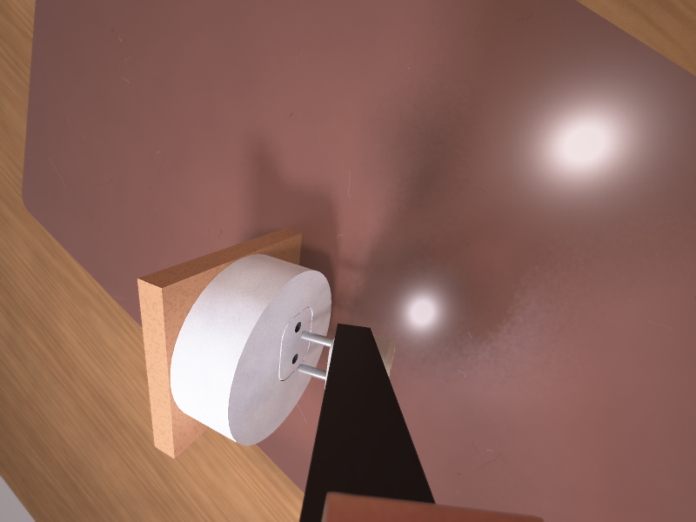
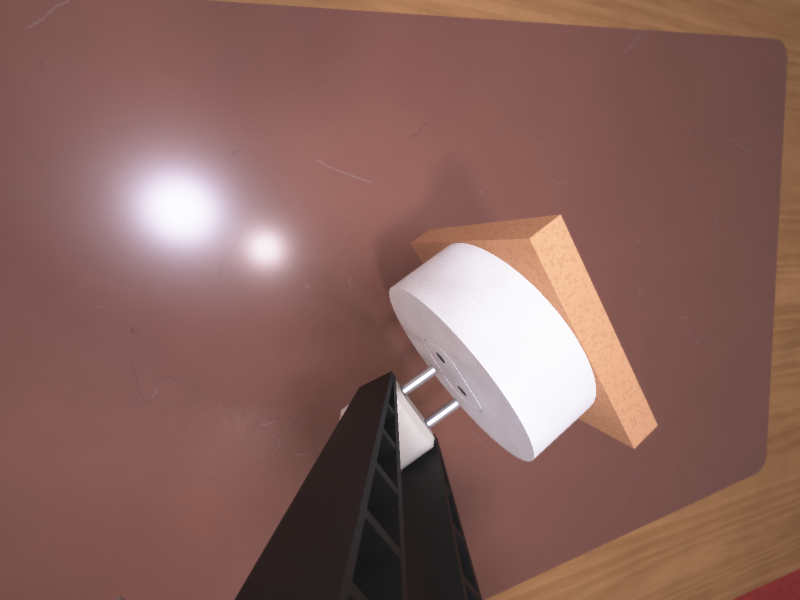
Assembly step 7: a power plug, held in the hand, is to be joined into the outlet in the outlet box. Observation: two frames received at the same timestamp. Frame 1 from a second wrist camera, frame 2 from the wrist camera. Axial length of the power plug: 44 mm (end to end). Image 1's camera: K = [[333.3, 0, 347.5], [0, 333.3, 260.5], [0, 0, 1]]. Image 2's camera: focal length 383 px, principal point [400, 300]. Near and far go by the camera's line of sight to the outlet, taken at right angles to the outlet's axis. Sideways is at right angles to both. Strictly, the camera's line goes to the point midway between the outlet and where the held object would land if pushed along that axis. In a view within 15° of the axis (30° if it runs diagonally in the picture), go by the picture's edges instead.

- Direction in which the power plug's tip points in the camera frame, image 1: [-0.96, -0.21, 0.21]
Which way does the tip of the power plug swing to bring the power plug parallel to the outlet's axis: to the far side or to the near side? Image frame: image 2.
Far side
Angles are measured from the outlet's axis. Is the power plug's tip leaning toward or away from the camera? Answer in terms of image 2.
It's leaning toward the camera.
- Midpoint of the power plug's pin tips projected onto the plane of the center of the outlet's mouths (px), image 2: [456, 377]
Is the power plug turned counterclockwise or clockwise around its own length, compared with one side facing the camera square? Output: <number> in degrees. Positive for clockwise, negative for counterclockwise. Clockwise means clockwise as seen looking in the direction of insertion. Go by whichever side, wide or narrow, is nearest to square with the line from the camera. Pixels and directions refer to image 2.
32
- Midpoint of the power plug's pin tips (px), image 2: [446, 385]
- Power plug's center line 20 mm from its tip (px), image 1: [339, 362]
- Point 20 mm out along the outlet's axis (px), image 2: [414, 404]
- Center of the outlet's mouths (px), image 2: [451, 374]
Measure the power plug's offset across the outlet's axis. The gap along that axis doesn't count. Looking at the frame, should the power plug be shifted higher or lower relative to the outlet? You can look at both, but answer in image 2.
Higher
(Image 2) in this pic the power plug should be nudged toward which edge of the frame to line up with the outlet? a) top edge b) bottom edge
a
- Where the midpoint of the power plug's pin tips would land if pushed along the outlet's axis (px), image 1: [291, 347]
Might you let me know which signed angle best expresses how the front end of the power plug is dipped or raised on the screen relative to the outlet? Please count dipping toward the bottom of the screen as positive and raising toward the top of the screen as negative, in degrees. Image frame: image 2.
+4°
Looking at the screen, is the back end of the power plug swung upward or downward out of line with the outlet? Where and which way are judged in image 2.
upward
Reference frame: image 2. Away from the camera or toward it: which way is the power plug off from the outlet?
toward
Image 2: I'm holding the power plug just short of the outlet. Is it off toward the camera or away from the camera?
It's off toward the camera.
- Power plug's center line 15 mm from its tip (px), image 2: [416, 406]
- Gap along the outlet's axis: 0.0050 m
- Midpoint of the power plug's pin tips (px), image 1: [300, 351]
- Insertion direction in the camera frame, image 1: [-0.90, -0.26, 0.34]
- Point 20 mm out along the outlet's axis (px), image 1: [331, 357]
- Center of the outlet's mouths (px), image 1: [296, 343]
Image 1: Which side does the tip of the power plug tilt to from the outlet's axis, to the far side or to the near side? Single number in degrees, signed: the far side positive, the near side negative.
-6
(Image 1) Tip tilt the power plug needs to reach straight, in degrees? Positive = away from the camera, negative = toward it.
+6°
